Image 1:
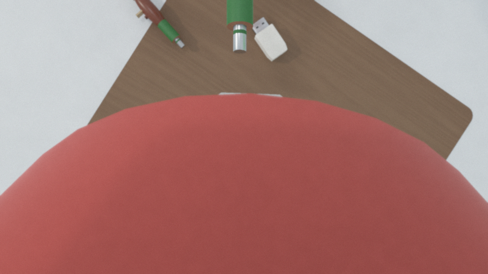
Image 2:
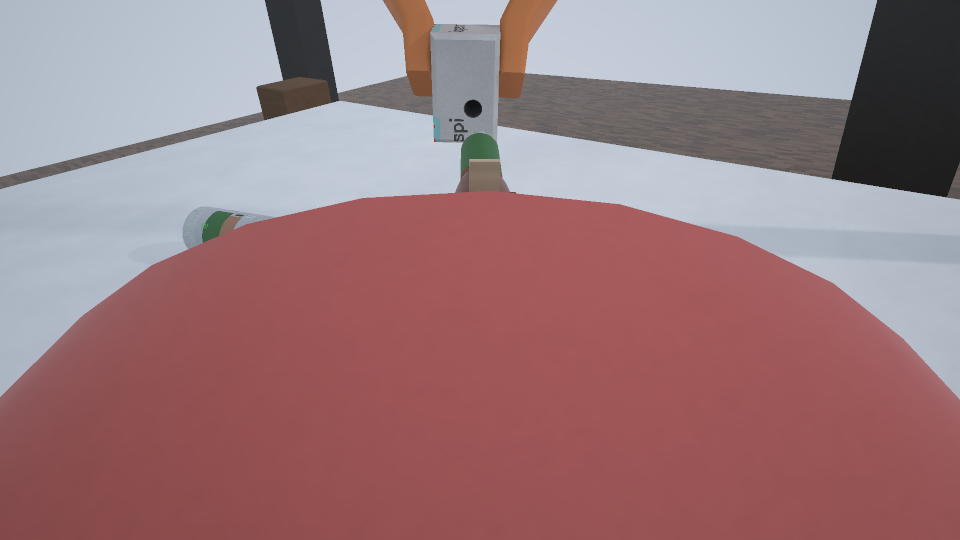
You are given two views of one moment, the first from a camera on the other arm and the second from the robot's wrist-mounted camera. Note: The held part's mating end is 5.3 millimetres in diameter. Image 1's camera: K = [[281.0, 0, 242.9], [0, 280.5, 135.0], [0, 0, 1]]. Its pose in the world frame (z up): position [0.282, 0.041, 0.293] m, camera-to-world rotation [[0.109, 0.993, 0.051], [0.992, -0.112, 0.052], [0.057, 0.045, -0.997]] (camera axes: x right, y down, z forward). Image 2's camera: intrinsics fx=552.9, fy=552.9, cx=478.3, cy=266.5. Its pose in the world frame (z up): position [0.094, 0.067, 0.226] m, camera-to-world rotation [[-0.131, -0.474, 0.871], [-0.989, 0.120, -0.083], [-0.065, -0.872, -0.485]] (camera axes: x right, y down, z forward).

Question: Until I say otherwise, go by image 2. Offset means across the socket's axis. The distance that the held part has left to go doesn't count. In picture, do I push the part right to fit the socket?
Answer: No
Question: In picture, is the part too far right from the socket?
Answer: Yes
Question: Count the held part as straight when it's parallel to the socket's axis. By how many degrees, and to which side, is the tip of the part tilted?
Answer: 2° to the left
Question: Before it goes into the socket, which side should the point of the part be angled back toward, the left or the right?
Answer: It should be angled back toward the right.
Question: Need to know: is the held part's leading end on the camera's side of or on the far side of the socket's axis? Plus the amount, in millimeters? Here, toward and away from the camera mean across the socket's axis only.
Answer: 2.0 mm to the far side
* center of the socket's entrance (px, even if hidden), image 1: [243, 103]
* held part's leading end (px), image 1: [239, 51]
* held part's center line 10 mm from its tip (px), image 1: [239, 26]
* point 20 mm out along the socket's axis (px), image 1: [245, 52]
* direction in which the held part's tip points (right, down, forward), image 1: [0.00, 1.00, -0.02]
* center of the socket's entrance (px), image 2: [472, 108]
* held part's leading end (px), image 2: [479, 138]
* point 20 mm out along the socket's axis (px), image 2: [471, 130]
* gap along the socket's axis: 21.1 mm
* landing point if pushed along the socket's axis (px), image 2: [480, 115]
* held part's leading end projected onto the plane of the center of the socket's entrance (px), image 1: [237, 104]
